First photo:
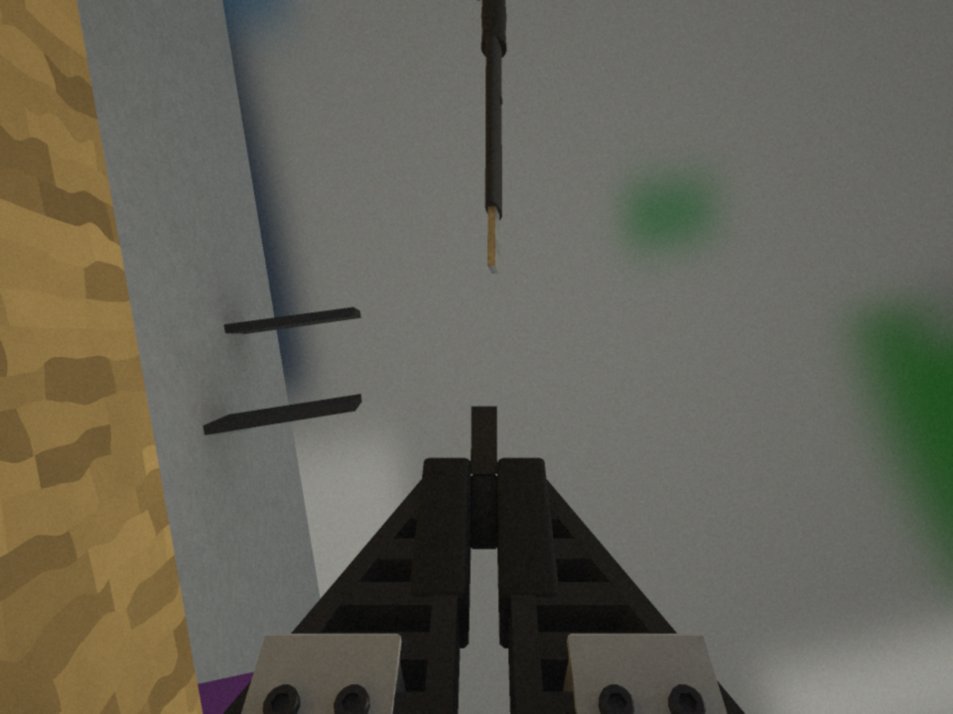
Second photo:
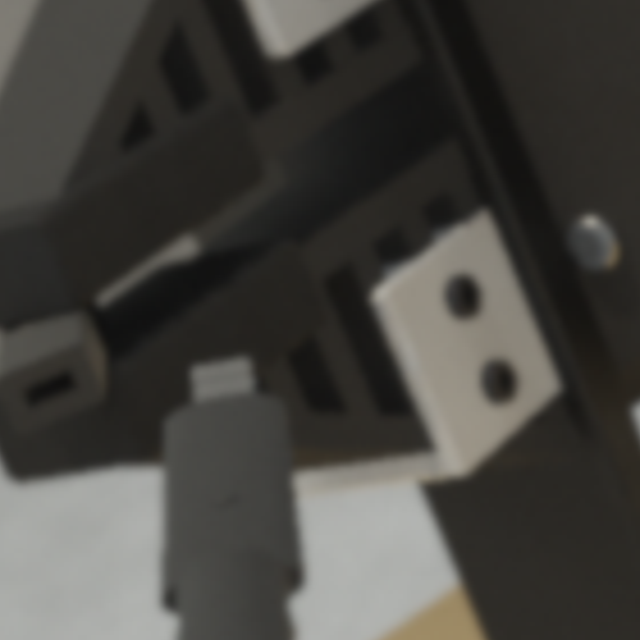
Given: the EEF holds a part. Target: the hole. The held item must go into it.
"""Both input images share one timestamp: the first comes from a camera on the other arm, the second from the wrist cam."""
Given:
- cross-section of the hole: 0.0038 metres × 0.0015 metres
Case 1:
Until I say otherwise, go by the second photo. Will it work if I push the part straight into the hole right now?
No. Twist the part 13° counterclockwise, as seen from its rear end. Move the part 12 mm left and 7 mm toward the bottom of the picture. Then guide it straight in.
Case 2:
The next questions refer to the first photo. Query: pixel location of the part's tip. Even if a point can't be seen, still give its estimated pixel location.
(493, 269)
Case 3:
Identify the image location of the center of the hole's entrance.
(484, 408)
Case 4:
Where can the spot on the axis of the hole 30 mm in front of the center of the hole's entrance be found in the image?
(484, 252)
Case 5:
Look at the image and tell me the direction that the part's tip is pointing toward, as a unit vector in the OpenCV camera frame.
[0.00, 0.97, -0.22]
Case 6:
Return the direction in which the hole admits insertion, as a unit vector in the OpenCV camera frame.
[0.00, 0.98, -0.20]
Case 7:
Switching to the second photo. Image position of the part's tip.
(222, 371)
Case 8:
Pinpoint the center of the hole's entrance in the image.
(49, 388)
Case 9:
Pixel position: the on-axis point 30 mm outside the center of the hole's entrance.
(38, 512)
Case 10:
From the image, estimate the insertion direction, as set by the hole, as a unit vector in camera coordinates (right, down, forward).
[-0.01, -0.19, 0.98]
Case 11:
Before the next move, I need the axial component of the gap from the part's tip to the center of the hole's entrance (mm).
21 mm
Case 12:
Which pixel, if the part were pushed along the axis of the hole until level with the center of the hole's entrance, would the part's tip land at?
(211, 297)
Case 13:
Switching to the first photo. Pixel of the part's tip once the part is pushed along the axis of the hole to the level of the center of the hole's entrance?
(494, 398)
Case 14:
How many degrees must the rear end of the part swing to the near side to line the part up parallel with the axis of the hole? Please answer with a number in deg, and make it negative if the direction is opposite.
1
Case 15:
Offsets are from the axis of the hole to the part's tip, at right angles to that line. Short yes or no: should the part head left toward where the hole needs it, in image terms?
Yes
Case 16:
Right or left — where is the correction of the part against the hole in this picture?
Left
